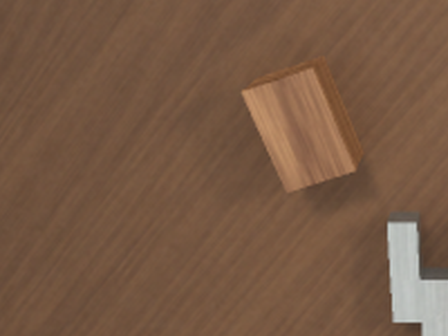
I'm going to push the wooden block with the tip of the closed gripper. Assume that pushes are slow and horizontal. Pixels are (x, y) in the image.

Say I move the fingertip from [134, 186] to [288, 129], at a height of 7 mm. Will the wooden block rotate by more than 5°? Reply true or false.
false

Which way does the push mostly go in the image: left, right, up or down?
right
